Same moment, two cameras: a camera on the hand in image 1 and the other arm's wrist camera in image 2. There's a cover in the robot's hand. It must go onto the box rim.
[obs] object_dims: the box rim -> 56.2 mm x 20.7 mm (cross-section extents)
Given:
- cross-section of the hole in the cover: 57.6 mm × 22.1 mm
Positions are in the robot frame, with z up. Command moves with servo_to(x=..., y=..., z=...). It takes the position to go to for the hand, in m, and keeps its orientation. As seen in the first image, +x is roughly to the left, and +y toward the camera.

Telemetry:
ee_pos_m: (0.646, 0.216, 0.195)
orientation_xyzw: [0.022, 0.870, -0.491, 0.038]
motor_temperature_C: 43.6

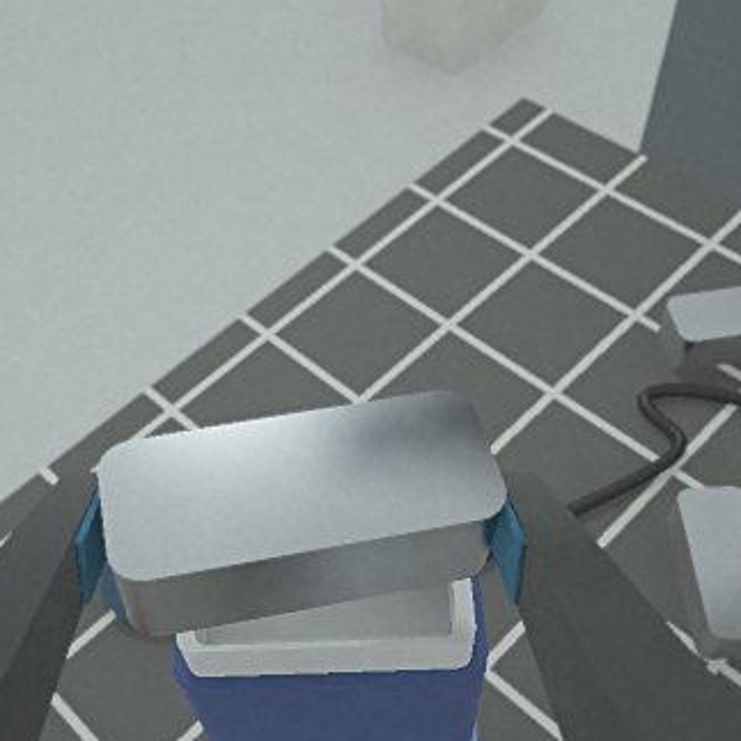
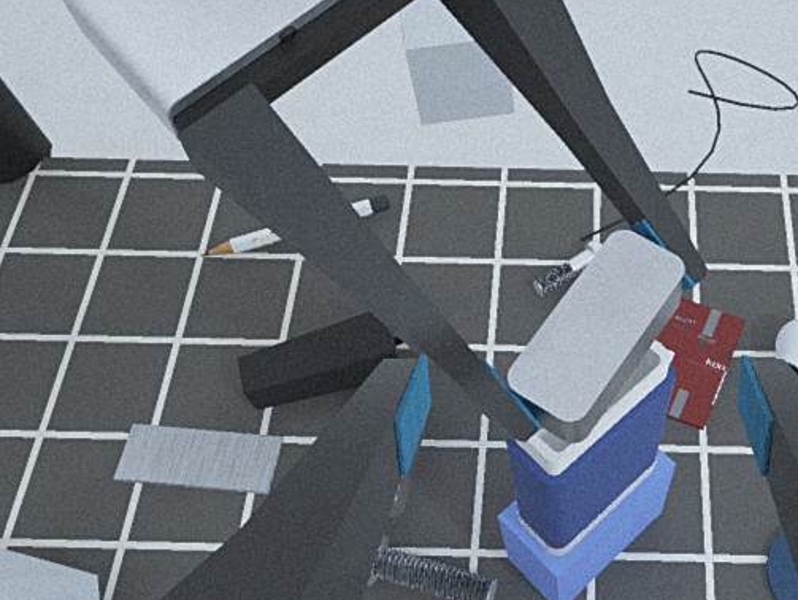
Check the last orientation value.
[0.022, 0.870, -0.491, 0.038]
